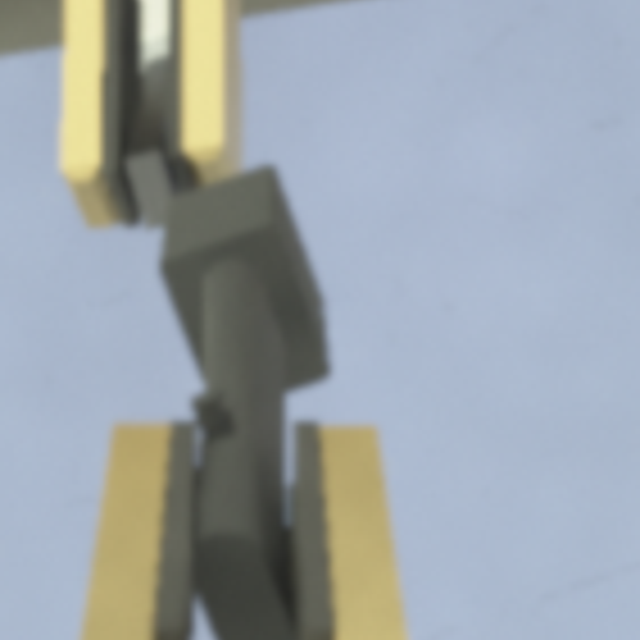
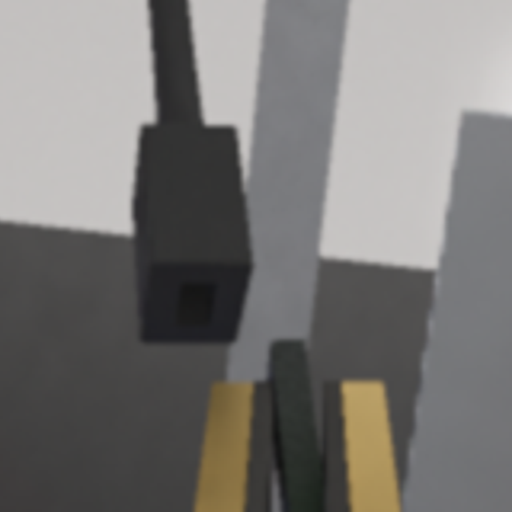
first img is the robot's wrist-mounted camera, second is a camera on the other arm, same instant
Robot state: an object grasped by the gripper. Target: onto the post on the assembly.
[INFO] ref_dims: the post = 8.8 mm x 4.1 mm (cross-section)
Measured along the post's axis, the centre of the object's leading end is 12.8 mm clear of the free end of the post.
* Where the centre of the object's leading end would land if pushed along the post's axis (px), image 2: [202, 391]
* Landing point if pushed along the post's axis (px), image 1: [246, 219]
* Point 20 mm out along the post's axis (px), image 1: [143, 242]
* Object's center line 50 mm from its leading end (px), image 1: [245, 424]
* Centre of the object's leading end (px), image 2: [195, 305]
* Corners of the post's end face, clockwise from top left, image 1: [125, 159], [159, 150], [179, 222], [145, 231]
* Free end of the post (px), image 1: [152, 191]
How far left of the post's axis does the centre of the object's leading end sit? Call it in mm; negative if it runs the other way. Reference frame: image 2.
10.3
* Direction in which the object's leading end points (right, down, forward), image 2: [0.11, 0.86, -0.51]
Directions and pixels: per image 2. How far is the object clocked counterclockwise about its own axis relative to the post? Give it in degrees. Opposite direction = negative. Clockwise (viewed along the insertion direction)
5
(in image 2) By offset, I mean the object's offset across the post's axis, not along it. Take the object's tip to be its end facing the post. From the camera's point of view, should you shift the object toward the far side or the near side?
The near side
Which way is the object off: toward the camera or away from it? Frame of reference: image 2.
Away from the camera, 5.0 mm.
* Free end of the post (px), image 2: [285, 360]
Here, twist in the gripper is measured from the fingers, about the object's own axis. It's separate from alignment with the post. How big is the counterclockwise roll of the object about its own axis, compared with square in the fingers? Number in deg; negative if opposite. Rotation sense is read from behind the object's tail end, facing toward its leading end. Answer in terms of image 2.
20
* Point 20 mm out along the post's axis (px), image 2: [269, 228]
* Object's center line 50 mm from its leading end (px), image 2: [169, 23]
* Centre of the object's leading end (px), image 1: [245, 252]
